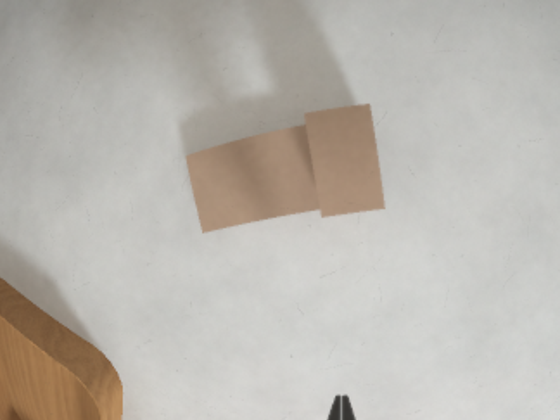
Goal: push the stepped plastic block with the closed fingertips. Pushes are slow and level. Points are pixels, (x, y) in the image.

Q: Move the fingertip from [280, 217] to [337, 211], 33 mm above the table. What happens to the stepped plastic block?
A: It slides, and turns counterclockwise by about 10° (seen from above).

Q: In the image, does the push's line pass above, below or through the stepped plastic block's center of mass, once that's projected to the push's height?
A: Below it

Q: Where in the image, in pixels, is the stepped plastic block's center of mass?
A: [303, 168]
